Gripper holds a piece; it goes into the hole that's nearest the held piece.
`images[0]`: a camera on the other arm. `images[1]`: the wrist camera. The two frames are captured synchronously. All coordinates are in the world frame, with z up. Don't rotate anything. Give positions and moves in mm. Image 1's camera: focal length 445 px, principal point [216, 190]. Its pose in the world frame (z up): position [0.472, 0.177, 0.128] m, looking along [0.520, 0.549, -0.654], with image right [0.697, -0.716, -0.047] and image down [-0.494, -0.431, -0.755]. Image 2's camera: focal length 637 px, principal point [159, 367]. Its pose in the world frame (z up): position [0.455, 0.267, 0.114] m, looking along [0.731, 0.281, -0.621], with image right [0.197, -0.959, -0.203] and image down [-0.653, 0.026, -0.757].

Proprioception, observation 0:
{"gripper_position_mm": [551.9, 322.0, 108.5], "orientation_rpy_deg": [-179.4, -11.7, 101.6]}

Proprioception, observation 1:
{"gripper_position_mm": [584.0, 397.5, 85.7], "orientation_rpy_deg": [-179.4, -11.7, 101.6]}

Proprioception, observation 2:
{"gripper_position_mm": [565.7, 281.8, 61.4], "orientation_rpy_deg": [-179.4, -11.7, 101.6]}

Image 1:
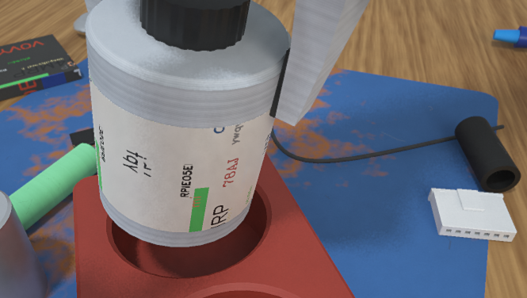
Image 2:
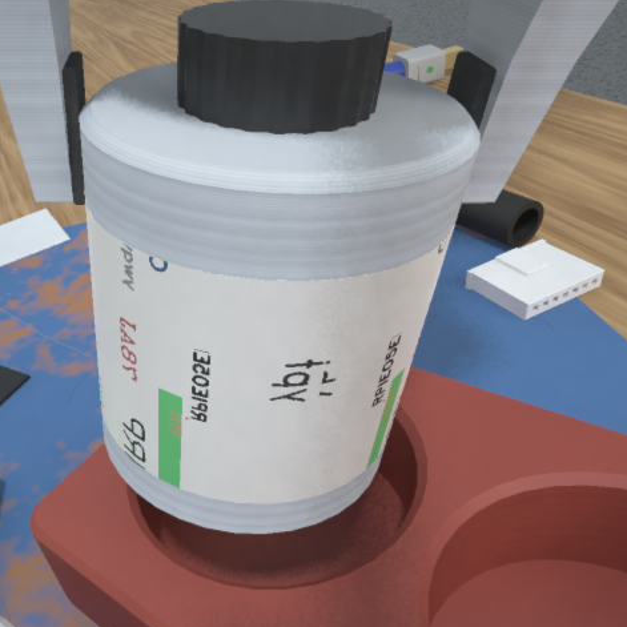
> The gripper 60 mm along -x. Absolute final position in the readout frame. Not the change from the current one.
[505.7, 281.8, 61.4]
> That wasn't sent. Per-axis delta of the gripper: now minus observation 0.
[13.8, -40.2, -47.1]
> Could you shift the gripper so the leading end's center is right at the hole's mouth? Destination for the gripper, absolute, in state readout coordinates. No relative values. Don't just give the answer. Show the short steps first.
Now at [565.7, 281.8, 61.4]
Move by [0.3, -5.8, -10.4]
x: 565.7 + 0.3 = 566.0
y: 281.8 - 5.8 = 276.0
z: 61.4 - 10.4 = 51.0
=> [566.0, 276.0, 51.0]
